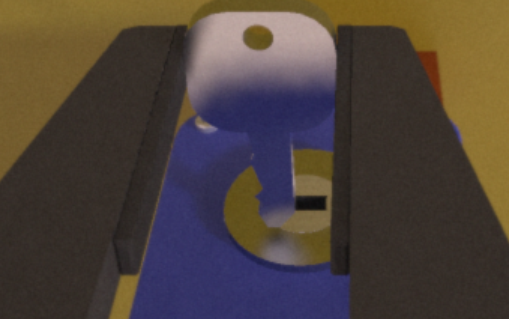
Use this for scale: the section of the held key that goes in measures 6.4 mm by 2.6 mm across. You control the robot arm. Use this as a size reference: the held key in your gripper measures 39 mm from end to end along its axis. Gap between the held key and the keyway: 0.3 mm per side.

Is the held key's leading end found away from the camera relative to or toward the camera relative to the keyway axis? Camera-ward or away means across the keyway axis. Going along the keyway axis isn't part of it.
Toward
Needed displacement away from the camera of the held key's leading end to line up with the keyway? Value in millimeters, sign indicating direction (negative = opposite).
+5.1
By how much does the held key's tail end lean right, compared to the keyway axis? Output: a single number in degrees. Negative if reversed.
0
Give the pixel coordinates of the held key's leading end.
[274, 220]
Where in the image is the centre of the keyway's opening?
[304, 203]
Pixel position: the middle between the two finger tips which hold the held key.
[265, 38]
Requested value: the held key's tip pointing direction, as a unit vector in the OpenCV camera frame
[0.01, 0.84, 0.55]
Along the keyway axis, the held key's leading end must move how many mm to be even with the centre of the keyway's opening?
2.0 mm
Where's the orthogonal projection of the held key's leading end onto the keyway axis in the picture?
[303, 193]
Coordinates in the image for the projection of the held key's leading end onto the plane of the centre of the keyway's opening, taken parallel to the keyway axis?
[275, 229]
